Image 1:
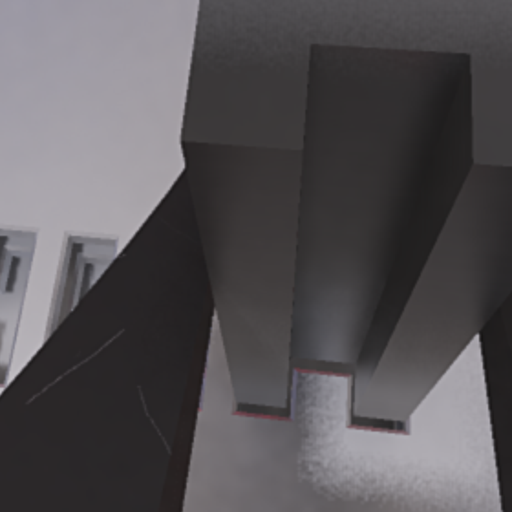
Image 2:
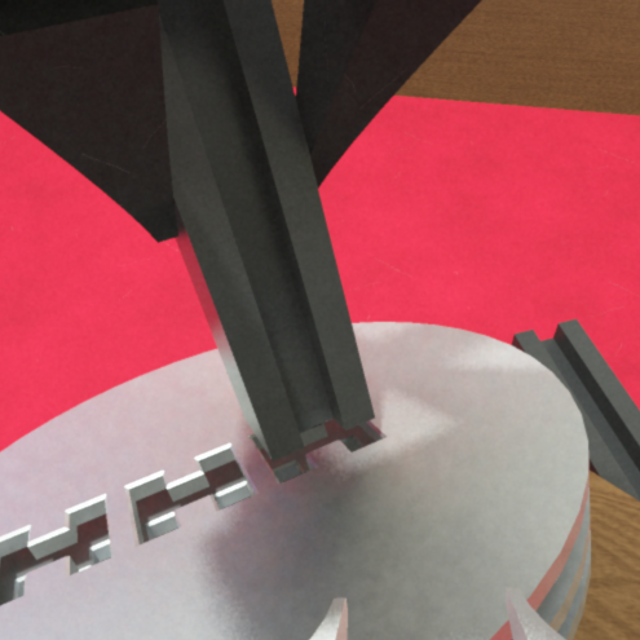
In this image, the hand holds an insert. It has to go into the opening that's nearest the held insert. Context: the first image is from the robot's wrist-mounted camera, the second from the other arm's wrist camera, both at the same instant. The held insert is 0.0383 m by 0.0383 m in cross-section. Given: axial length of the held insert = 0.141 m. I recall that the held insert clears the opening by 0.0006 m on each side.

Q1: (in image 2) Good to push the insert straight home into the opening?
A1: Yes. It's lined up and straight, so push it straight in.
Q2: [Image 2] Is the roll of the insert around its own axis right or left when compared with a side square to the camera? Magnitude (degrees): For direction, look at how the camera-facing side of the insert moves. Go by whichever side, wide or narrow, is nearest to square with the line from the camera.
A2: right, 11°
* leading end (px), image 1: (324, 327)
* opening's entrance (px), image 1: (324, 336)
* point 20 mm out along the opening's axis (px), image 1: (329, 314)
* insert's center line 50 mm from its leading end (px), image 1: (337, 262)
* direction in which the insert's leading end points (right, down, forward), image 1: [0.08, 0.47, 0.88]
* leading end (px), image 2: (307, 418)
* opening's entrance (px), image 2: (314, 436)
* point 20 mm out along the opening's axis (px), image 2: (298, 389)
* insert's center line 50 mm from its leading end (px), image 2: (263, 284)
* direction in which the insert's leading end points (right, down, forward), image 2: [0.21, 0.81, 0.55]
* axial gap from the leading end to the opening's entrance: 8.1 mm
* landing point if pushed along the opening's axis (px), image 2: (313, 436)
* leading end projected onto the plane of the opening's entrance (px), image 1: (322, 335)
